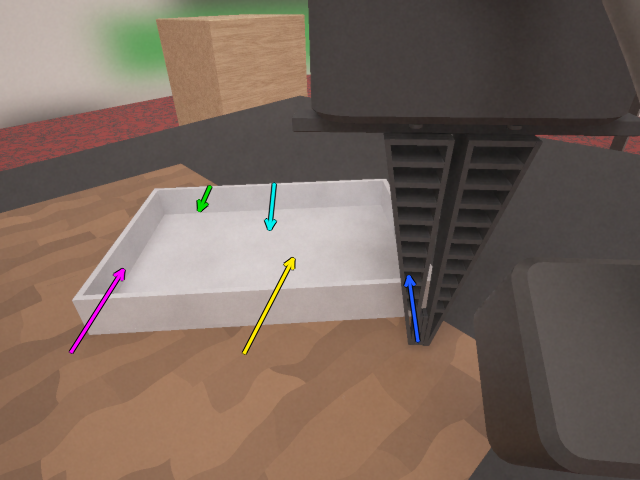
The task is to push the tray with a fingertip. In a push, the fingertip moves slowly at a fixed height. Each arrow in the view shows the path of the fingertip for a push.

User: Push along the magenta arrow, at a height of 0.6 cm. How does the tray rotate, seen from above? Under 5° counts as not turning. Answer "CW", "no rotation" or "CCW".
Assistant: CW
